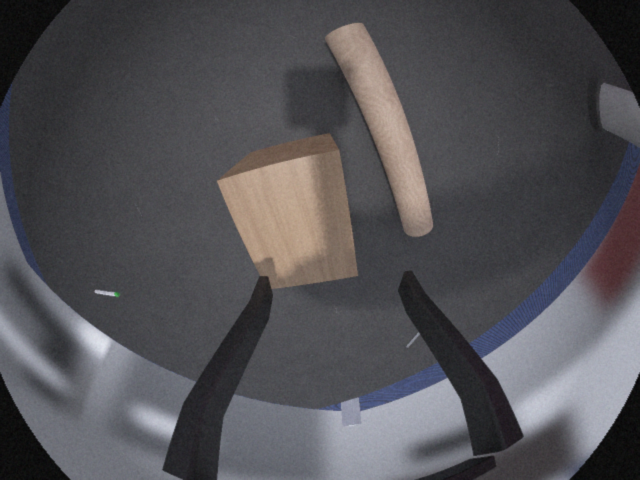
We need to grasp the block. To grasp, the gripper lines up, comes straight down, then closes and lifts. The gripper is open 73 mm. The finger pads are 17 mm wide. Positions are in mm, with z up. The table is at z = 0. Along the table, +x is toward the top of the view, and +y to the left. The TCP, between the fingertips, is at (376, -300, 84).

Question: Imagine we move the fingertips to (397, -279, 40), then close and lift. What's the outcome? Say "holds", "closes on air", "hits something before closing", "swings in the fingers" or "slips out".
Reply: holds

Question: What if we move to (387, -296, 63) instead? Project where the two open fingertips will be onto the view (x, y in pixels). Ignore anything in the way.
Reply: (266, 247) and (388, 244)

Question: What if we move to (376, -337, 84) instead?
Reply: (338, 286) and (452, 277)

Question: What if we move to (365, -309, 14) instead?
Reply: (296, 233) and (382, 230)

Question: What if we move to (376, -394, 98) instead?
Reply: (439, 298) and (516, 283)

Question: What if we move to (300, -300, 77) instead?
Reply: (287, 340) and (374, 337)

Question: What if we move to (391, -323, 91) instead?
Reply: (312, 275) and (449, 267)

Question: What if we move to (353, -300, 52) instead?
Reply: (281, 275) and (381, 272)
